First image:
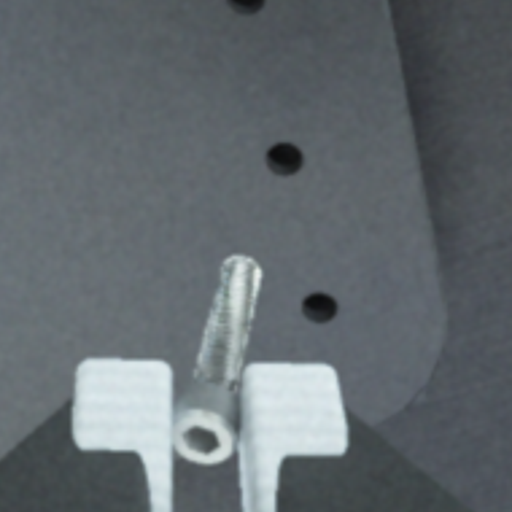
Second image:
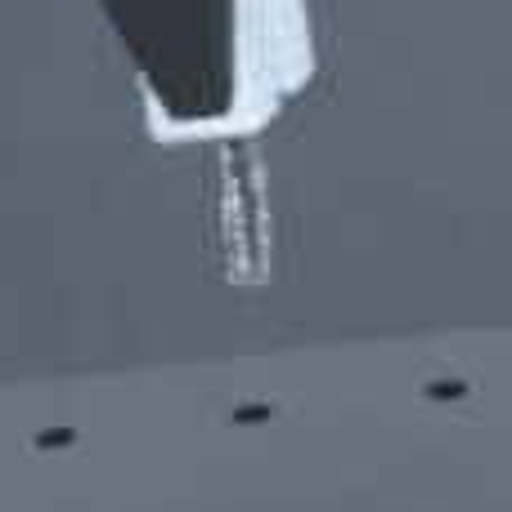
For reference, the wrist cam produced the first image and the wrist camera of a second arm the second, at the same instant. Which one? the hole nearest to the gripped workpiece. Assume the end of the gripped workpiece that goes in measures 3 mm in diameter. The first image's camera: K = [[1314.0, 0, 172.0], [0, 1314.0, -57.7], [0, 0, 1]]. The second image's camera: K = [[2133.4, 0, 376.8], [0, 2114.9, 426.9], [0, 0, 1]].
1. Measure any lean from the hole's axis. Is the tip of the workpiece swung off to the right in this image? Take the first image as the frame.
Yes.
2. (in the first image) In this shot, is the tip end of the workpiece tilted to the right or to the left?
It's tilted to the right.
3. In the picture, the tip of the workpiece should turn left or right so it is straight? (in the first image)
left
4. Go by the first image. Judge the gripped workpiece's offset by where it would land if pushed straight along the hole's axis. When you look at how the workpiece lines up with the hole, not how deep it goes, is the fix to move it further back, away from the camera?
No
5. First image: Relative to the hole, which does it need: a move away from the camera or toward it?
toward
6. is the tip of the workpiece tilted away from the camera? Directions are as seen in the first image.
no
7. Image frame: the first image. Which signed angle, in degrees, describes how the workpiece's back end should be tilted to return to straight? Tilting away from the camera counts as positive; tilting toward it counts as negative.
-6°
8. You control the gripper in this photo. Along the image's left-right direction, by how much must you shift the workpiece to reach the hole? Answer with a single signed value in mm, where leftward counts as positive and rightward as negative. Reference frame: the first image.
-3.0 mm
